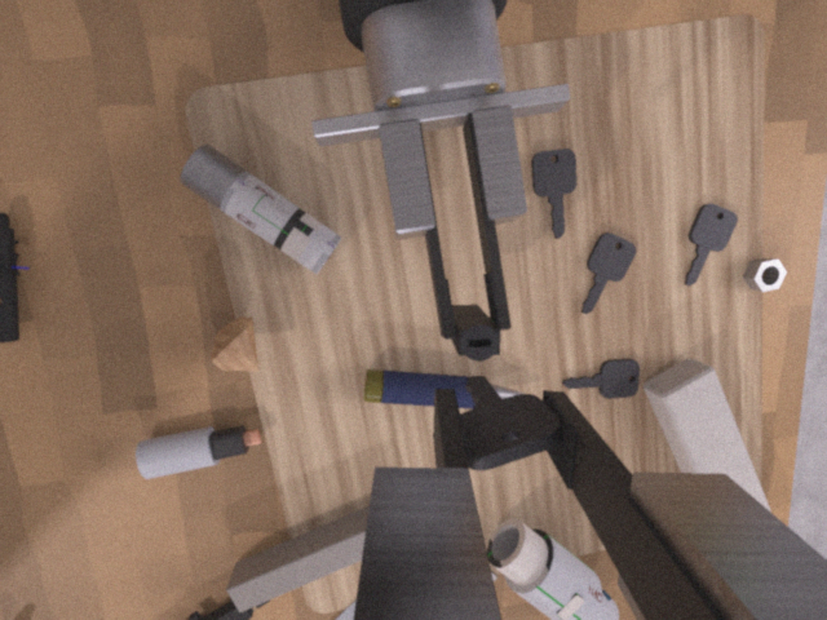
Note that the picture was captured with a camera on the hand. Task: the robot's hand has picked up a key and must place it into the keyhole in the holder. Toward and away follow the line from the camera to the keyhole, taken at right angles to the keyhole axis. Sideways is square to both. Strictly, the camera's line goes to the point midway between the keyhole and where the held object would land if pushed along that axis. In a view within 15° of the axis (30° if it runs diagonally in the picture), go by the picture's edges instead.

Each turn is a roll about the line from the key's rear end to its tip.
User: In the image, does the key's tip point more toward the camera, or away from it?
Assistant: Away
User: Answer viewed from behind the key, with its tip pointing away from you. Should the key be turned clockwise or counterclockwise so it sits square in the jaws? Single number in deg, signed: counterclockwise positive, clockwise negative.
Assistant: -19
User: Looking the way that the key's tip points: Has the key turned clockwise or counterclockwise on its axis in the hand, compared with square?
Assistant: Counterclockwise
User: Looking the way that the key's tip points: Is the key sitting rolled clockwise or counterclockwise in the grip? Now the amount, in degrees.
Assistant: 19° counterclockwise
